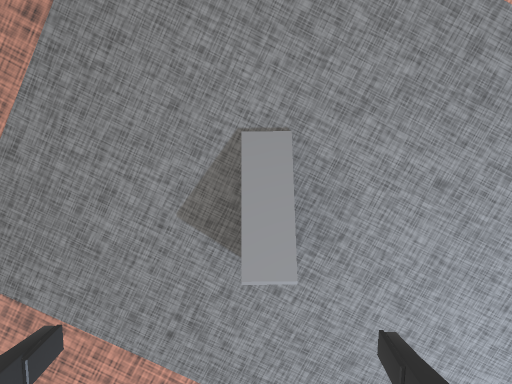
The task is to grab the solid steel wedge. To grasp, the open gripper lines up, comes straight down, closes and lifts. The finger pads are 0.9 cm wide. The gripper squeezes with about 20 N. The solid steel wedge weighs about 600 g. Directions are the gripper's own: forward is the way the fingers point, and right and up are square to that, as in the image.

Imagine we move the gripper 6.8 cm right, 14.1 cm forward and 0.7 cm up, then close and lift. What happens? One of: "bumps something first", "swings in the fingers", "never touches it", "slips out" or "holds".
bumps something first

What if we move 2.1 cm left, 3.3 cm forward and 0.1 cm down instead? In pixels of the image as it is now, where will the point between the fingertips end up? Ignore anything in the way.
(176, 298)

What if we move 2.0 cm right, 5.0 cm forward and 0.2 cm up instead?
(274, 277)

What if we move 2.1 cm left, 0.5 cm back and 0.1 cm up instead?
(152, 343)

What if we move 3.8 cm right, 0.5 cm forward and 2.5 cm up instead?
(337, 263)
